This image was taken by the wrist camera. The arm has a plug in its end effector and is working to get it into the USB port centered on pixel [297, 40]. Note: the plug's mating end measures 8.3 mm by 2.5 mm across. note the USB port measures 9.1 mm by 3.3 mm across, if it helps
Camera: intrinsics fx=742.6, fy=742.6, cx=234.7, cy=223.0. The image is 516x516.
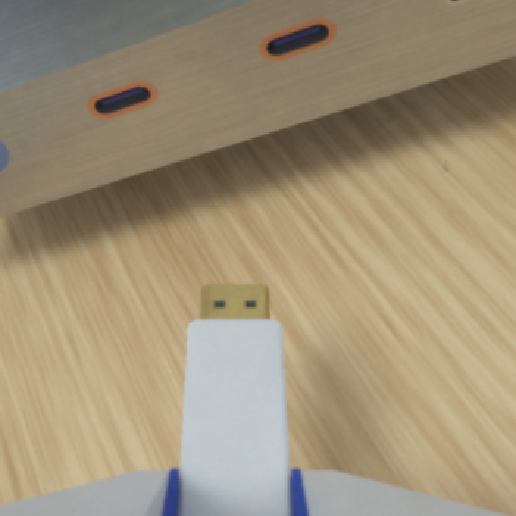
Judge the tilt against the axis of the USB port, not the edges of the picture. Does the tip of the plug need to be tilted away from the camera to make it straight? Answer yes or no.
no
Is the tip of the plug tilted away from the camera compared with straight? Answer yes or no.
yes
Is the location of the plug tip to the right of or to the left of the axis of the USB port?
Left
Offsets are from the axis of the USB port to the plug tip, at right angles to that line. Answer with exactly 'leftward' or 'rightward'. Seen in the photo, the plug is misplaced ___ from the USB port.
leftward
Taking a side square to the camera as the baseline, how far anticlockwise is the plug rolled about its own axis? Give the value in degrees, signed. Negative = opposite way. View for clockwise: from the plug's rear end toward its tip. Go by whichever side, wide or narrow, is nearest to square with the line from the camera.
0.0
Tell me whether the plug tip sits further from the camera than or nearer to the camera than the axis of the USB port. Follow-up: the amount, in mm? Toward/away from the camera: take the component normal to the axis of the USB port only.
Further, 7 mm
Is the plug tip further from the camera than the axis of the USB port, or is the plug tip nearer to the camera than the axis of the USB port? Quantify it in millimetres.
Further, 7 mm
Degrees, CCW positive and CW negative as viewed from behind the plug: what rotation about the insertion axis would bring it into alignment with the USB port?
21.3°
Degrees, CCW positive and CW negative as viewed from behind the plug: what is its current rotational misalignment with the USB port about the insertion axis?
-21.3°
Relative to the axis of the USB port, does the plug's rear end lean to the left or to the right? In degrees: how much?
Left, 3.3 degrees
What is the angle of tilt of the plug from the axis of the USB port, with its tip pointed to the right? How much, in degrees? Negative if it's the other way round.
3.3
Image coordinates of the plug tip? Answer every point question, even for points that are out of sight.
[235, 289]
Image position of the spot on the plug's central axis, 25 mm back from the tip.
[235, 486]
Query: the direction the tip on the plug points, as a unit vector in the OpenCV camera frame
[0.00, -0.72, 0.70]
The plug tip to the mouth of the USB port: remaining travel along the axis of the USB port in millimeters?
34 mm
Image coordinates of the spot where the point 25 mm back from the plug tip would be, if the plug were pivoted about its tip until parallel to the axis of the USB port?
[254, 499]
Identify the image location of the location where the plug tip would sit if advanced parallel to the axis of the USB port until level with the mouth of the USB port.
[217, 91]
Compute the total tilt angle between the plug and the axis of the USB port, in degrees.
10.5 degrees
